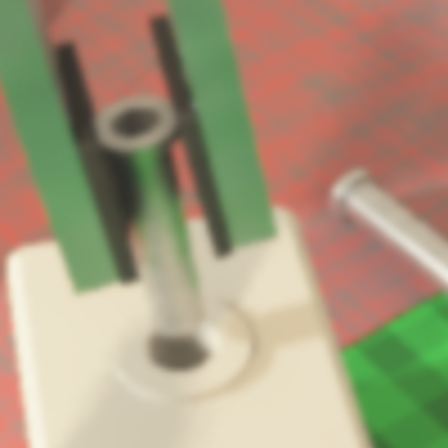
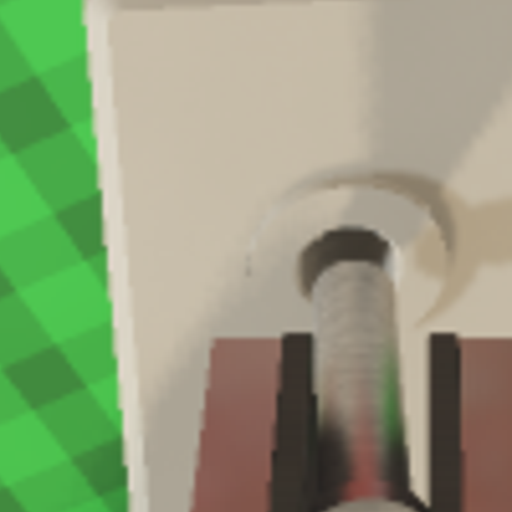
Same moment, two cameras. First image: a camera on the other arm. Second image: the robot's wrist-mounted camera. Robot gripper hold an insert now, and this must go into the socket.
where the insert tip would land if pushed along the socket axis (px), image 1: [180, 341]
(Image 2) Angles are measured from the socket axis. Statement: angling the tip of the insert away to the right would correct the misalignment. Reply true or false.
false
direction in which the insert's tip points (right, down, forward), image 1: [0.08, 0.69, 0.72]
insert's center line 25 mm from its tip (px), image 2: [365, 500]
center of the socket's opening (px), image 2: [348, 270]
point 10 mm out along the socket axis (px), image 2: [362, 342]
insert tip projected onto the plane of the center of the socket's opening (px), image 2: [348, 263]
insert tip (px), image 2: [354, 294]
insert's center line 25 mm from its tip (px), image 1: [142, 156]
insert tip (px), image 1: [177, 315]
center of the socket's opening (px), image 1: [182, 345]
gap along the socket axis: 4 mm
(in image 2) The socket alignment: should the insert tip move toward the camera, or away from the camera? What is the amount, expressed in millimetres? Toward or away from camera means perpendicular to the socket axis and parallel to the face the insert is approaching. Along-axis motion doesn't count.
away, 1 mm
